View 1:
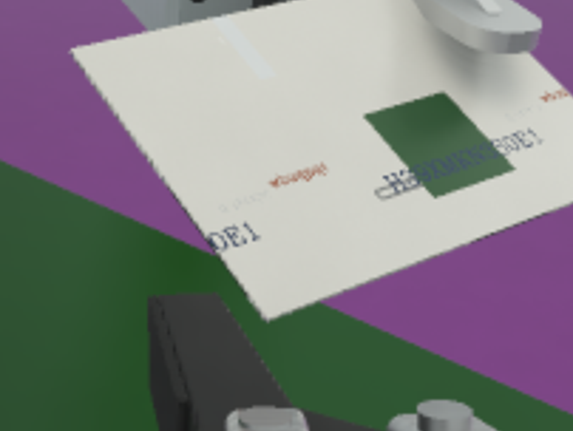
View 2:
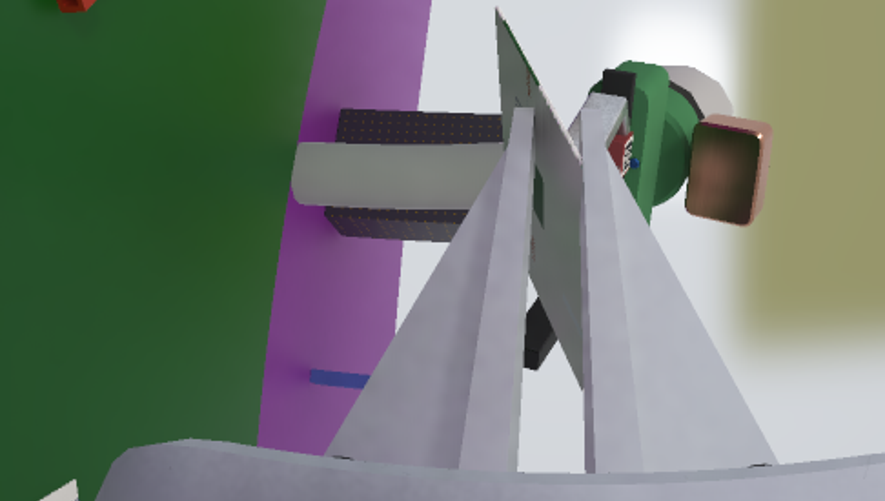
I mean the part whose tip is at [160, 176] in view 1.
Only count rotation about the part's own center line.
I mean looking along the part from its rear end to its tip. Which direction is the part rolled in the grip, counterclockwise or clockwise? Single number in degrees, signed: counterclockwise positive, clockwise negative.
23

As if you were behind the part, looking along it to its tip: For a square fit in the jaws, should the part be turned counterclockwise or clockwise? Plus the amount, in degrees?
23° clockwise

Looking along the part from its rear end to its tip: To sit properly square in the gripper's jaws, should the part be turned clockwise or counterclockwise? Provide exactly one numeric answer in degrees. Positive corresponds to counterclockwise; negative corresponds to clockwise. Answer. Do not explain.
-23

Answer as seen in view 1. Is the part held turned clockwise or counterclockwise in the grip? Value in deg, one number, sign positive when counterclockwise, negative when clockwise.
-23
